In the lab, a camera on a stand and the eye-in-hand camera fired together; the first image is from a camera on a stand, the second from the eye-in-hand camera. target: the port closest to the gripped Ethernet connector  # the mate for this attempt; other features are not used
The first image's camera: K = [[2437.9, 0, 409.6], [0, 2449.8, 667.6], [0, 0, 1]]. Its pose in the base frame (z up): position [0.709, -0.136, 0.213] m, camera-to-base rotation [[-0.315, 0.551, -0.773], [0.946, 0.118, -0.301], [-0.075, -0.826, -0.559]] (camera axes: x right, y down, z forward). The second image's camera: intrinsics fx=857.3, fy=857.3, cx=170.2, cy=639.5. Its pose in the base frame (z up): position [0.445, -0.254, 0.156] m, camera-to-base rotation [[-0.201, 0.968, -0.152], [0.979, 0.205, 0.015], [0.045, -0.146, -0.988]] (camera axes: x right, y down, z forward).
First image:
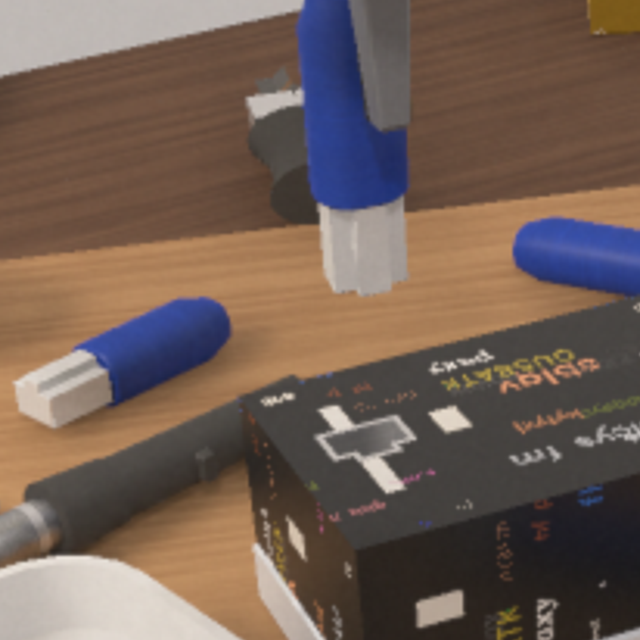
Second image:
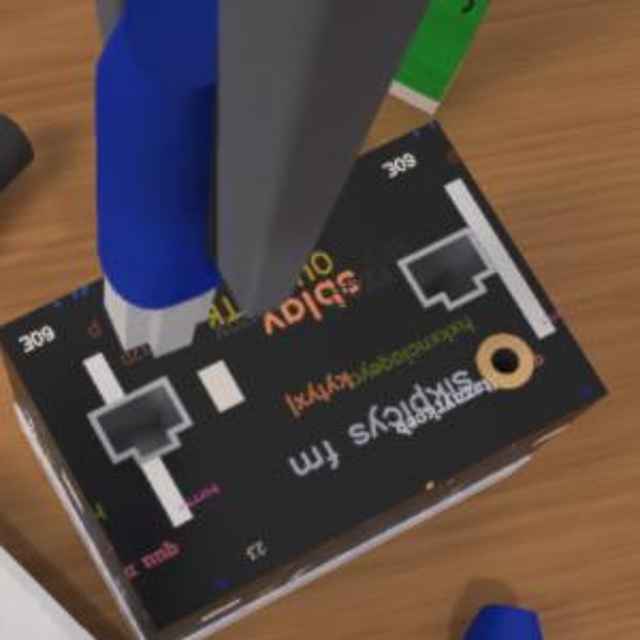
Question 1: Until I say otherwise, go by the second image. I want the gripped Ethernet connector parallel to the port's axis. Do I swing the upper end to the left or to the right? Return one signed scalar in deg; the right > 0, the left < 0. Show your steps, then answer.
Tip at (156, 312)
30 mm back along its center line: (175, 170)
If it were straight, that would be at (165, 146)
The difference has a component of 11.3 px to the right
At about 10.62 px/mm, that's 11.3 / 10.62 = 1.1 mm
Its upper end leans asin(1.1 / 30) = 2° that way, so its tip points to the left
Answer: -2
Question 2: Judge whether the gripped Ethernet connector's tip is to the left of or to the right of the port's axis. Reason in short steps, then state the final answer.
Tip at (156, 312), port at (140, 419)
Gap along the axis ≈ 25.9 mm
Pushed straight in, it lands at (151, 398)
Its miss has a component of 10.5 px to the right
Scale that way ≈ 6.32 px/mm
Offset = 10.5 / 6.32 = 1.7 mm
Answer: right
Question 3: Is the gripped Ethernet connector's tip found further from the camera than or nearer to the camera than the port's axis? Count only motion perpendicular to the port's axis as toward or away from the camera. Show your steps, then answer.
The second image: tip at (156, 312), port at (140, 419)
The first image: tip at (366, 278), port at (365, 437)
Let g be the gap along the axis, d the offset away from the second image's camera, and s the offset to the right in the second image
s ≈ 1.7 mm
In the second image it looks 13.4 mm out along the axis: 0.39 g + 0.92 d - 0.01 s = 13.4
In the first image it looks 24.3 mm out along the axis: 0.88 g + 0.47 d - 0.1 s = 24.3
Solving: g = 25.9 mm, d = 3.6 mm
Answer: further
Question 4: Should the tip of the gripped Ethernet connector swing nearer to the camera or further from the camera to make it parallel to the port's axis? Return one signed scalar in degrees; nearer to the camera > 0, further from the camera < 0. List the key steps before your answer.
If it were straight, the gripped Ethernet connector would be seen about 29° from end-on
It's seen about 25° from end-on
Its upper end leans 29 - 25 = 4° nearer to the camera, so its tip points further from the camera
Answer: 4
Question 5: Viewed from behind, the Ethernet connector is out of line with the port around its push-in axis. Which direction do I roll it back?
Counterclockwise
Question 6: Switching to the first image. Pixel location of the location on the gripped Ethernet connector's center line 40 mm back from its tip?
(348, 33)
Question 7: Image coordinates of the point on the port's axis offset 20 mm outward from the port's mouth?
(354, 323)
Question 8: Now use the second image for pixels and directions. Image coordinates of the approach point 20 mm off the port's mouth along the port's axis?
(141, 360)
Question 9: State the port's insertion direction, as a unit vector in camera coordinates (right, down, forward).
[-0.05, 0.15, 0.99]
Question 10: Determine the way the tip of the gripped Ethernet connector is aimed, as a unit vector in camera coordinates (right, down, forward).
[-0.08, 0.07, 0.99]
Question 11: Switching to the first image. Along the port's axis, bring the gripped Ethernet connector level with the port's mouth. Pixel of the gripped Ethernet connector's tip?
(379, 426)
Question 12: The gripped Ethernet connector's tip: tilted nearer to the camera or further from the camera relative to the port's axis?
further
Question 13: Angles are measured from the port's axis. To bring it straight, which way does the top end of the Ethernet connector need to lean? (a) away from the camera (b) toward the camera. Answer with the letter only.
a
